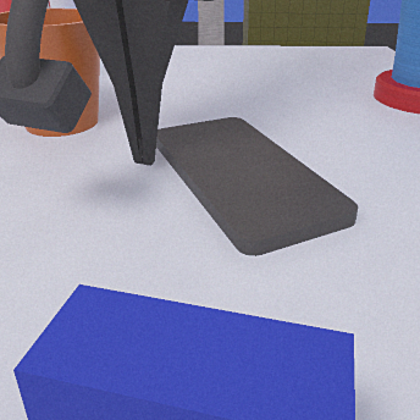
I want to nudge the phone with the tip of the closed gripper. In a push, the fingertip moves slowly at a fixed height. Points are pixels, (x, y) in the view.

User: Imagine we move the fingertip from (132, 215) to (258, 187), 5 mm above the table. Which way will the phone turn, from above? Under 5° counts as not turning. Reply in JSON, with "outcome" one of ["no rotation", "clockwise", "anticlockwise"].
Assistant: {"outcome": "anticlockwise"}
